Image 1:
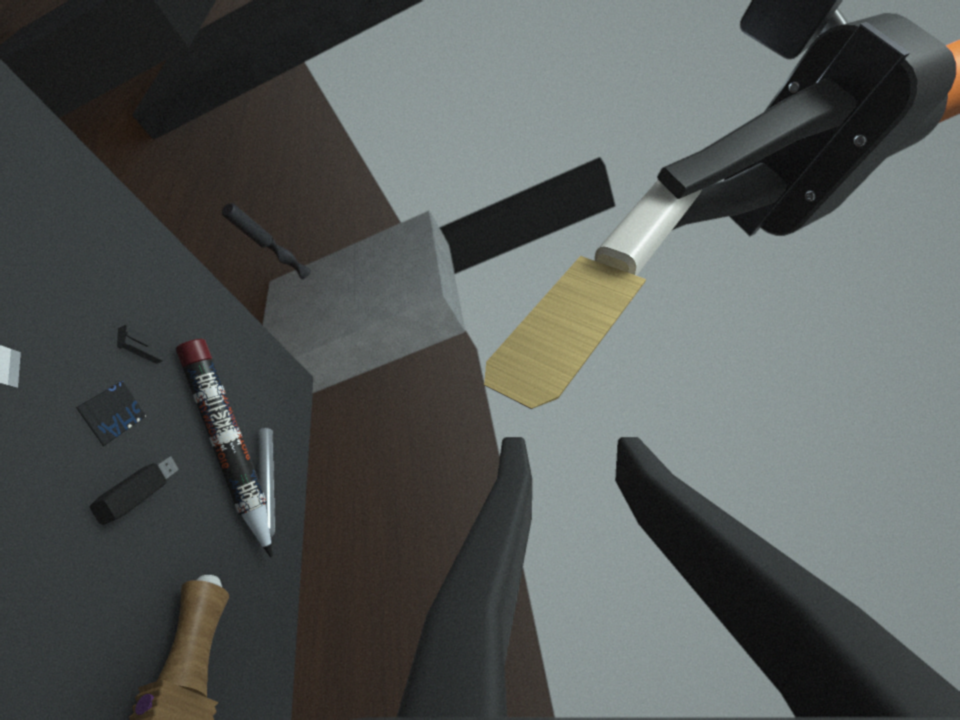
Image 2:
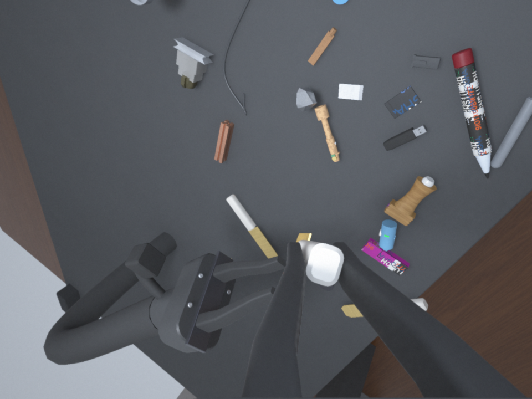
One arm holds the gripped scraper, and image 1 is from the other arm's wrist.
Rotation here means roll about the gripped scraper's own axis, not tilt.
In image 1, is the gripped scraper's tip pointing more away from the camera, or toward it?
Toward
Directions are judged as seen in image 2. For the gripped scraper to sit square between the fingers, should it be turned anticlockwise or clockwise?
Anticlockwise
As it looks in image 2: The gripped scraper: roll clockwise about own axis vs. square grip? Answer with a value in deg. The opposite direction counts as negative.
+18
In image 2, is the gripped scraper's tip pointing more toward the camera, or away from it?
Away
